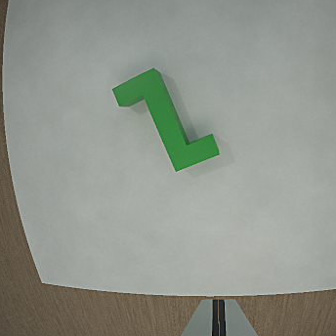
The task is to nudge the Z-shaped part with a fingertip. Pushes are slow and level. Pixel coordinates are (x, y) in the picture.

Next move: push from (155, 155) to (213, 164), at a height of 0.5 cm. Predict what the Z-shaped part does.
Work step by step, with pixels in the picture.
In the picture, it goes mostly right.
The center of mass is at (167, 119).
The push's line passes below the center of mass.
Pushing right, below the center of mass, turns it counterclockwise.
Answer: It slides, and turns counterclockwise by about 20° (seen from above).
